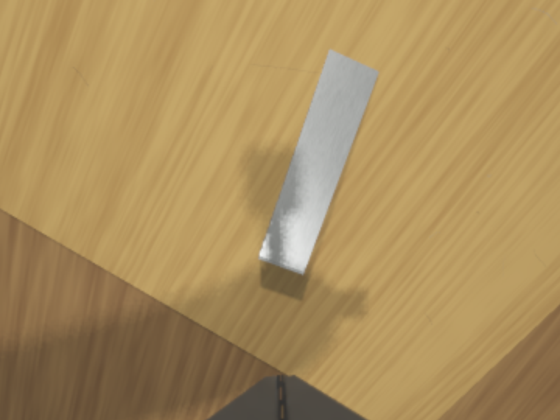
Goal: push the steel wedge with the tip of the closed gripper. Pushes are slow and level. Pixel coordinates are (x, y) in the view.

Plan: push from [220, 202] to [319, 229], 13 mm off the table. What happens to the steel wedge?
It slides, and turns counterclockwise by about 35° (seen from above).
